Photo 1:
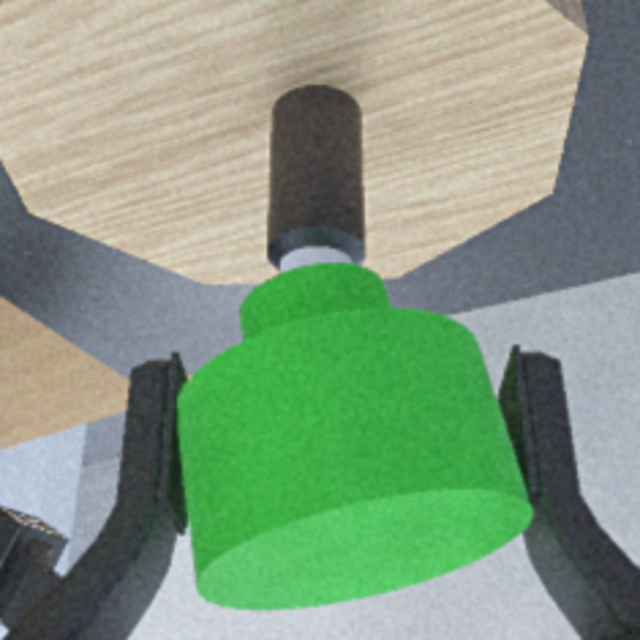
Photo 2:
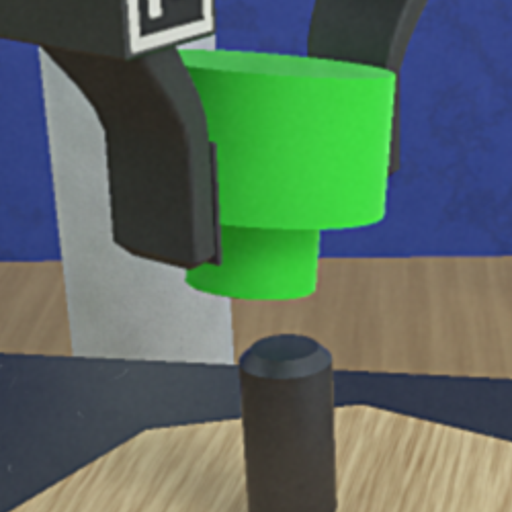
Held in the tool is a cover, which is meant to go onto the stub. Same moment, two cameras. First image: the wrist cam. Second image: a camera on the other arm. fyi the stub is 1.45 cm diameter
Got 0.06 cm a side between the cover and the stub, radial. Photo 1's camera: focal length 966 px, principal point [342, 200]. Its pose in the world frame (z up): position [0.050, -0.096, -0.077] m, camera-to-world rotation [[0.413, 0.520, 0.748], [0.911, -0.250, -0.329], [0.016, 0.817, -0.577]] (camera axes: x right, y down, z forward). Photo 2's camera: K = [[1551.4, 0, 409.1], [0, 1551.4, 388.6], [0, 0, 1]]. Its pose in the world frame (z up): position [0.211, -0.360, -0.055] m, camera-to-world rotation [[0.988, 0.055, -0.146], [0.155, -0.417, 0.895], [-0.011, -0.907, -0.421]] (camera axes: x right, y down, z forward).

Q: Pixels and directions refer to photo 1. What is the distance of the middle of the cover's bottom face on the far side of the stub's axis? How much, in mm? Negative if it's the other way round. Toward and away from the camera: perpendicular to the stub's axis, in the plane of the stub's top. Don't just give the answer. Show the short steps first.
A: Photo 1: leading end at [312, 302], stub at [316, 266]
Photo 2: leading end at [250, 285], stub at [284, 347]
Let g be the gap along the axis, d the offset away from photo 1's camera, and s the offset to the right in photo 1
s ≈ -0.5 mm
In photo 1 it looks 4.7 mm out along the axis: 0.85 g + 0.52 d = 4.7
In photo 2 it looks 9.6 mm out along the axis: 0.92 g - 0.25 d + 0.3 s = 9.6
Solving: g = 9.0 mm, d = -5.7 mm
Final answer: -5.7
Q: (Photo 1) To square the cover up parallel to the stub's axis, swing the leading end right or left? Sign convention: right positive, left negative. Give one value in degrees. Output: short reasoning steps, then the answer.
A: Leading end at [312, 302]
30 mm back along its center line: [360, 525]
If it were straight, that would be at [312, 531]
The difference has a component of 48.3 px right
At about 8.66 px/mm, that's 48.3 / 8.66 = 5.6 mm
Its rear end leans asin(5.6 / 30) = 11° that way, so its leading end points left
Final answer: 11
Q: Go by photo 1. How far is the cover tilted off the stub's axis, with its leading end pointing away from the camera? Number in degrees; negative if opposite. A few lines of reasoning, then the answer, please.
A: If it were straight, the cover would be seen about 61° from end-on
It's seen about 61° from end-on
Its rear end leans 61 - 61 = 0°
Final answer: 0
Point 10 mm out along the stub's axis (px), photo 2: [281, 286]
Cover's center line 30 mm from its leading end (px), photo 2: [262, 87]
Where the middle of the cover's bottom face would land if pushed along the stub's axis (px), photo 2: [253, 340]
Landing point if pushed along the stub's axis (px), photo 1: [312, 244]
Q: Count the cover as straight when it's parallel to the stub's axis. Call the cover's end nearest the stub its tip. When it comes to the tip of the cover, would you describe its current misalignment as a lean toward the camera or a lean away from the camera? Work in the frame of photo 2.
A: Toward
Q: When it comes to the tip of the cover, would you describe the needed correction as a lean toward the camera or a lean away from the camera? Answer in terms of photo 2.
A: Away
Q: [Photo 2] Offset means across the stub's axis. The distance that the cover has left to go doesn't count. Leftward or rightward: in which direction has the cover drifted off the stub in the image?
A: Leftward
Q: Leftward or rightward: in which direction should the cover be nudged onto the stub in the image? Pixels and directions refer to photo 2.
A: Rightward
